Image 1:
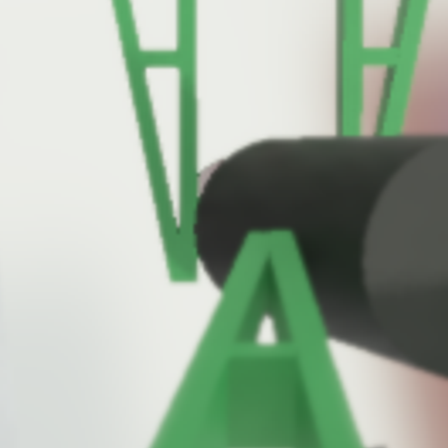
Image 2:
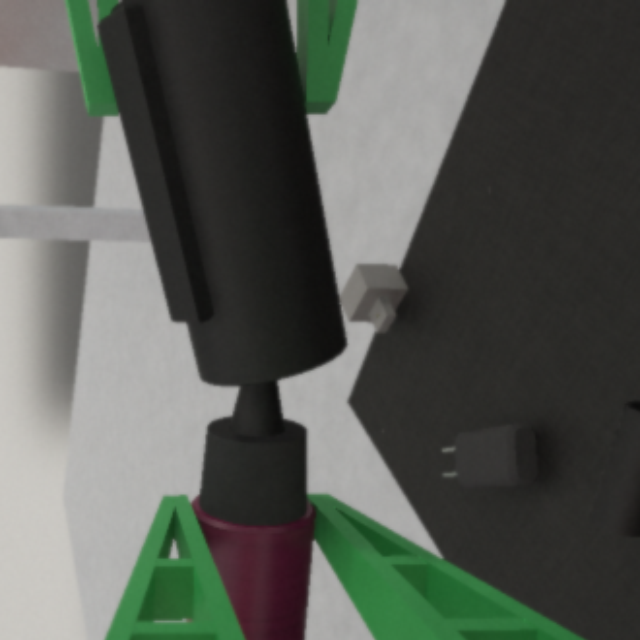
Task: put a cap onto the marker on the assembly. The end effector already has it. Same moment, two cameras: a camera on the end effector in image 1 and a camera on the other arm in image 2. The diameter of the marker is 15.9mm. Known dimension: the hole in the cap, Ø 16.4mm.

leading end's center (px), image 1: [279, 226]
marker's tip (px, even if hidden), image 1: [284, 255]
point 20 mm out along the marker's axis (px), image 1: [302, 273]
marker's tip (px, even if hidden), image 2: [260, 374]
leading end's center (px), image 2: [272, 360]
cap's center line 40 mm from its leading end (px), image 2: [205, 44]
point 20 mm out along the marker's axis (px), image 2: [268, 227]
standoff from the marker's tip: 2.7 mm
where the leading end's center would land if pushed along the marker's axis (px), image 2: [270, 380]
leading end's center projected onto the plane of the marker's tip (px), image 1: [276, 224]
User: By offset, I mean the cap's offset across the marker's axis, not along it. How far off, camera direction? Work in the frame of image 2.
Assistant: 3.2 mm too close to the camera.
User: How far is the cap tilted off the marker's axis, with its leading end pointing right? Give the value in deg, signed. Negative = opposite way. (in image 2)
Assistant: 14.8
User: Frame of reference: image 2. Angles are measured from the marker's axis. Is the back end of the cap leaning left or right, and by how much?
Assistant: Left, 14.8°
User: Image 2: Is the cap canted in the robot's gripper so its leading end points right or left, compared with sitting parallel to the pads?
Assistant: right
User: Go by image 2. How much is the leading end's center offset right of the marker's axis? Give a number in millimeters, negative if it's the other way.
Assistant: 1.5
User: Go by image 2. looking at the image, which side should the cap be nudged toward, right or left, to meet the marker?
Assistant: left
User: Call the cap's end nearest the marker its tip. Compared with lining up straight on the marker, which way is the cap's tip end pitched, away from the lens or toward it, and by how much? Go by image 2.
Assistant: Away from the lens, 4.0°
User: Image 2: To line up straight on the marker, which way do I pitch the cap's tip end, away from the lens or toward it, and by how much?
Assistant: Toward the lens, 4.0°
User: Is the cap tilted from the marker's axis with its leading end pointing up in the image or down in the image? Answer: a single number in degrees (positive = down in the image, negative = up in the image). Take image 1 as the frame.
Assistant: 0.8
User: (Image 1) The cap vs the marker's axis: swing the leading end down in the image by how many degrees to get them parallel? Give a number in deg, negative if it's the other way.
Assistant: -0.8
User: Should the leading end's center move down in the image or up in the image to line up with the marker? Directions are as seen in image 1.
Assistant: down
